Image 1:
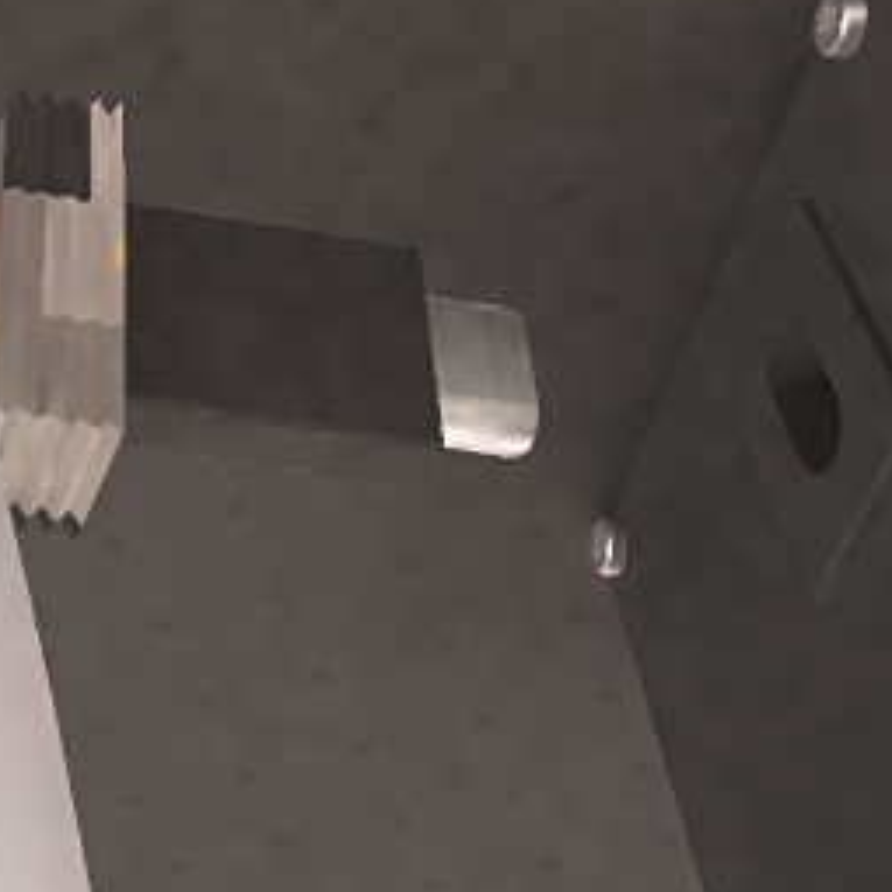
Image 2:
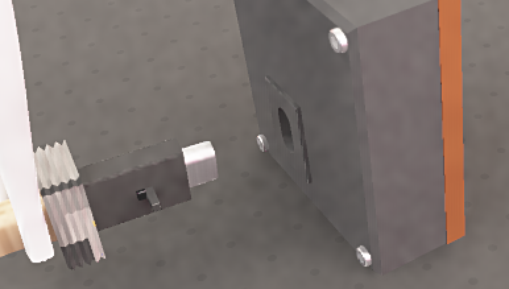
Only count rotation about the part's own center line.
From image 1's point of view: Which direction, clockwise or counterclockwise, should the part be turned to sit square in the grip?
counterclockwise
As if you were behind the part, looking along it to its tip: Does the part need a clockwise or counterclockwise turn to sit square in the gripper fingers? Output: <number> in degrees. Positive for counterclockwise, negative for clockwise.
+13
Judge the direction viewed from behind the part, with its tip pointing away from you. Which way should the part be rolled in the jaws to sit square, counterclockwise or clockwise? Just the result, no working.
counterclockwise
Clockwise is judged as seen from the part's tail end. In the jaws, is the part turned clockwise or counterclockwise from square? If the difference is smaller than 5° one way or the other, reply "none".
clockwise
